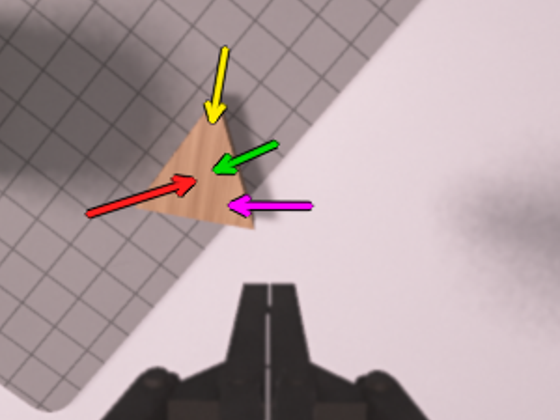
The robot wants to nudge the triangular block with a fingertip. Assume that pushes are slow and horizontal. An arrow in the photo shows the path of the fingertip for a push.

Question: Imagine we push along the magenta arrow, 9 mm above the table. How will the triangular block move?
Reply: It slides, and turns clockwise by about 25° (seen from above).
